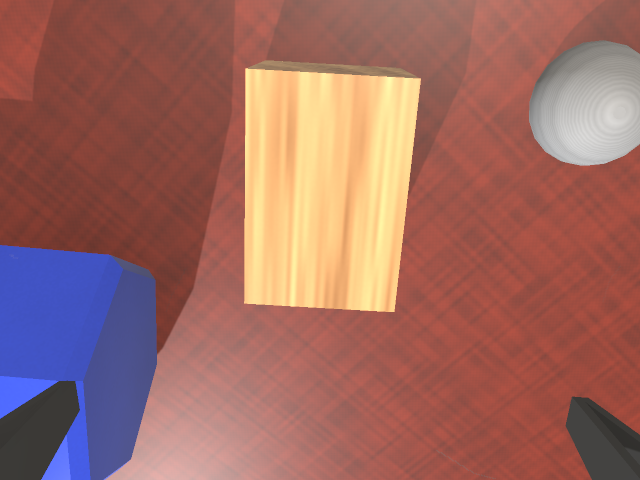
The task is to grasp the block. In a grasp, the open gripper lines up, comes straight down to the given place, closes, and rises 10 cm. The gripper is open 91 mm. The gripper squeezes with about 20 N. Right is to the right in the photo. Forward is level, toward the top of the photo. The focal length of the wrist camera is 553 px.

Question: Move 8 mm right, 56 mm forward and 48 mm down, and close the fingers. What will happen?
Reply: It's held firmly, and lifts cleanly.

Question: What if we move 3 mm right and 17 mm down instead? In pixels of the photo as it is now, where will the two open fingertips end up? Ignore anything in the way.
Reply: (124, 347) and (549, 360)

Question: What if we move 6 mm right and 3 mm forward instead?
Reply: (109, 384) and (607, 399)

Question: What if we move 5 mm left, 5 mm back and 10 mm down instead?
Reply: (76, 387) and (518, 401)

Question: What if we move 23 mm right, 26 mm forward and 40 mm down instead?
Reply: (230, 199) and (617, 210)
